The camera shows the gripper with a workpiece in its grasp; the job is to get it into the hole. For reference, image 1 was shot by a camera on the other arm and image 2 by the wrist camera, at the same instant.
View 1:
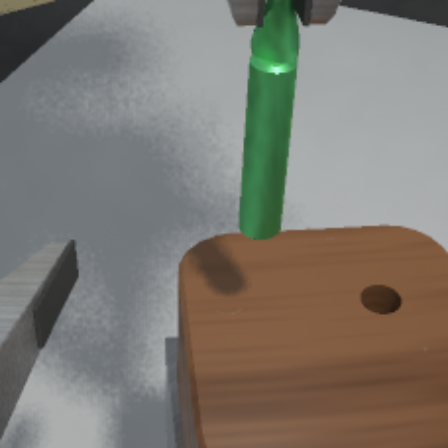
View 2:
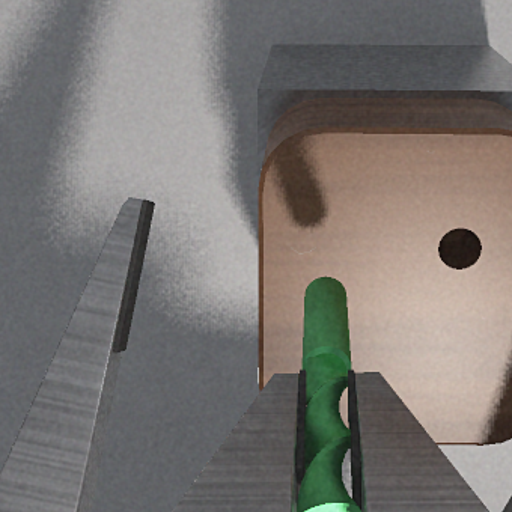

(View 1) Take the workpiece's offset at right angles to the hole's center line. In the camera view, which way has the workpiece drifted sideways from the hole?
To the left
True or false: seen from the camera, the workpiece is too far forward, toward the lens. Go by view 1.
True
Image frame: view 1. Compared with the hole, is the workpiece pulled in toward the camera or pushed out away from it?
Pulled in
